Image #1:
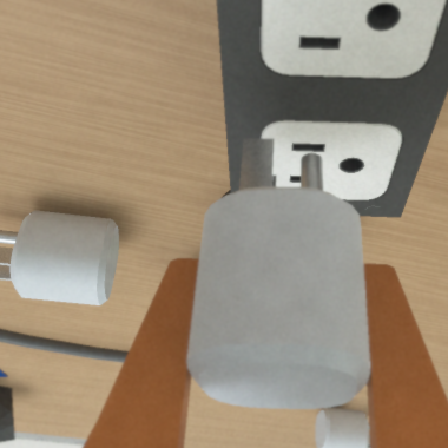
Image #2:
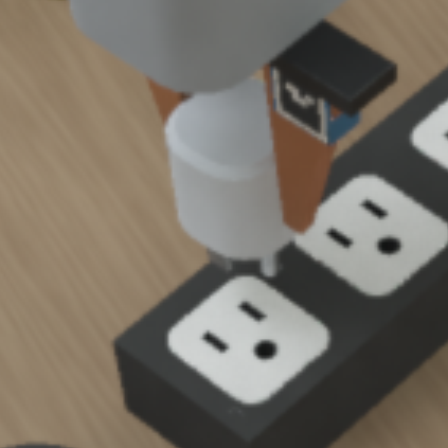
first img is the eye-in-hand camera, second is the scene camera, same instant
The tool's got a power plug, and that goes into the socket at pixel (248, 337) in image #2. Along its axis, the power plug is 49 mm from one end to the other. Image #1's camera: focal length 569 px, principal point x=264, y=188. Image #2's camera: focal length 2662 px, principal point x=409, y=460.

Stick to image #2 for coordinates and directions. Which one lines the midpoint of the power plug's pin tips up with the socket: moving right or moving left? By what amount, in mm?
left, 3.4 mm
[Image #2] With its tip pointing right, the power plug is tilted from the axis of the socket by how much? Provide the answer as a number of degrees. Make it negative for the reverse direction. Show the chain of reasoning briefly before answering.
Tip at x=252, y=258
30 mm back along its center line: x=242, y=176
If it were straight, that would be at x=242, y=176
The difference has a component of 0.4 px left
At about 4.25 px/mm, that's 0.4 / 4.25 = 0.1 mm
Its tail end leans asin(0.1 / 30) = 0° that way
So: 0
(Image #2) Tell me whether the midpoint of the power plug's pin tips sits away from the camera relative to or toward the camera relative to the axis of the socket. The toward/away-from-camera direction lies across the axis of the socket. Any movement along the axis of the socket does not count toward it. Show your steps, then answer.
Image #2: tip at x=252, y=258, socket at x=248, y=337
Image #1: tip at x=284, y=158, socket at x=327, y=164
Let g be the gap along the axis, d the offset away from image #2's camera, and s the offset to the right in image #2
s ≈ 3.4 mm
In image #2 it looks 19.0 mm out along the axis: 0.63 g + 0.78 d = 19.0
In image #1 it looks -1.7 mm out along the axis: 0.79 g - 0.44 d - 0.42 s = -1.7
Solving: g = 9.1 mm, d = 17.0 mm
So: away
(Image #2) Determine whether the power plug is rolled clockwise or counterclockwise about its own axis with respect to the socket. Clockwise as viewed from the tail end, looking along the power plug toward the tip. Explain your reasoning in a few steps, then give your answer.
Across its tip, its midline runs from x=233, y=276 to x=271, y=240
Matched to the socket, that would run from x=232, y=275 to x=273, y=241
So it's rolled about 4° counterclockwise
So: counterclockwise
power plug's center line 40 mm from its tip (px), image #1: x=279, y=336
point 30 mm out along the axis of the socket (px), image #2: x=238, y=258
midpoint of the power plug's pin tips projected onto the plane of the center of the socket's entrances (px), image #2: x=255, y=282
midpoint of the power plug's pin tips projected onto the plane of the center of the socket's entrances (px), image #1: x=285, y=126
